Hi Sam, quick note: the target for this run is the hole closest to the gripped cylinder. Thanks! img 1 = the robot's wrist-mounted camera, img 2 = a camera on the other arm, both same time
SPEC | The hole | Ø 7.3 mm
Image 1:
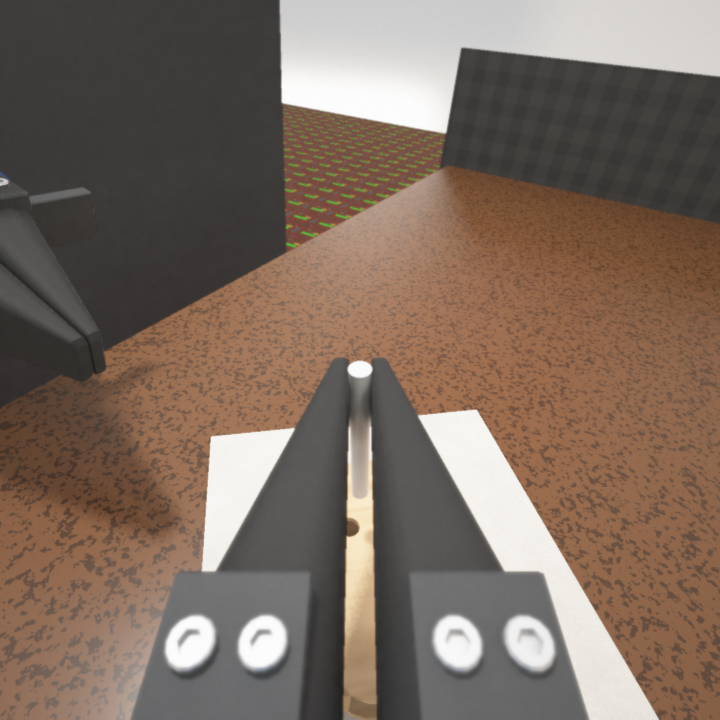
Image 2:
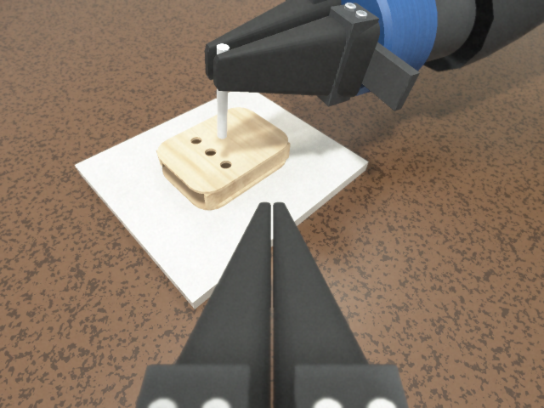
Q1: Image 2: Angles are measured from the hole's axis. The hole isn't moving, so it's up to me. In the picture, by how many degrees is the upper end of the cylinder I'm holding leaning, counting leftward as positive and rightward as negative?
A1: -4.3°
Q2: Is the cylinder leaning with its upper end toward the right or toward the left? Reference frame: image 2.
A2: Its upper end is leaning toward the right.
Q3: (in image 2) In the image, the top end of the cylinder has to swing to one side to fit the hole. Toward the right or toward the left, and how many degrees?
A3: Toward the left, 4.3°
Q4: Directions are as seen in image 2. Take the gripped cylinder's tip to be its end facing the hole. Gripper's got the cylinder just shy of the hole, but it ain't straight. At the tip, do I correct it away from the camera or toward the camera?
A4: Toward
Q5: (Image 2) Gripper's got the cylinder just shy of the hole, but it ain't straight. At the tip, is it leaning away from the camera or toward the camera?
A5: Away
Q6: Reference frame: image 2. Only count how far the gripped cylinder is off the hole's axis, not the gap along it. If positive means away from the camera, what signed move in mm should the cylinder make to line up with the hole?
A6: -2 mm
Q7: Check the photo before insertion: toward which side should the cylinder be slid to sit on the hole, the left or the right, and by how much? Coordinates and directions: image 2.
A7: The right, 1 mm
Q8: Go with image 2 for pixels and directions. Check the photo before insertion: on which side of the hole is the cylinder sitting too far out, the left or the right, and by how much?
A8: The left, 1 mm
